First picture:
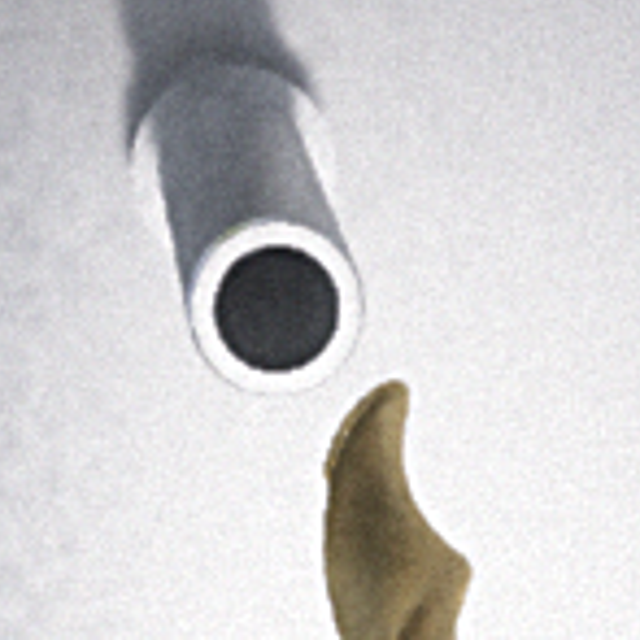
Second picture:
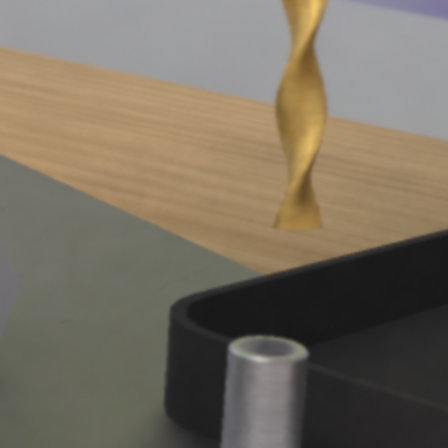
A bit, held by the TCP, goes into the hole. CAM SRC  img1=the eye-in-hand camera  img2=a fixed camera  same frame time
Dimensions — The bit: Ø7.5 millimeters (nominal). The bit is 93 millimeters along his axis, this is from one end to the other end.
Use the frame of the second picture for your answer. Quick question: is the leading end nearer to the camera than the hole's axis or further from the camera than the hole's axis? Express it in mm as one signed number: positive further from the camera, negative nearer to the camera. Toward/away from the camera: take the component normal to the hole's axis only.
-1
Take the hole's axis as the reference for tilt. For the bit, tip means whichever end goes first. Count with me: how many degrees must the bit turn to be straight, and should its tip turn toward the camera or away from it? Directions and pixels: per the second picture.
2 degrees, away from the camera.
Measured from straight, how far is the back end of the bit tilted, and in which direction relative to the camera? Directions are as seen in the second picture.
2°, away from the camera
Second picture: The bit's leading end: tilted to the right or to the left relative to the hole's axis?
Right
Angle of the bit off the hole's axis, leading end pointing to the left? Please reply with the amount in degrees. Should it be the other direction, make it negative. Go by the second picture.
-3
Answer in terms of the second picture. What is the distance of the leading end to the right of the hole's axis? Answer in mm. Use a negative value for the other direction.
3
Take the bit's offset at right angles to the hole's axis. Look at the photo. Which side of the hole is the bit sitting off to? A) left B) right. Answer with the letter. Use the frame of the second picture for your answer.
B
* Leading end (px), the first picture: x=367, y=435
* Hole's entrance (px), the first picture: x=276, y=309
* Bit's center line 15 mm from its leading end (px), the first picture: x=402, y=591
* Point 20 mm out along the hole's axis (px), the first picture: x=326, y=470
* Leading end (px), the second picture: x=297, y=227
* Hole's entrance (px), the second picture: x=269, y=347
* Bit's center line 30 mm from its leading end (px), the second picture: x=303, y=16
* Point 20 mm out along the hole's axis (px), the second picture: x=279, y=215
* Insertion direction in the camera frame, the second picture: [-0.13, 0.93, 0.35]
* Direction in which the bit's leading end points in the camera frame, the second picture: [-0.07, 0.95, 0.31]
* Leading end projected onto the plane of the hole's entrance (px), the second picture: x=287, y=350
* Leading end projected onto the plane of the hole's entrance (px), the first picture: x=315, y=289
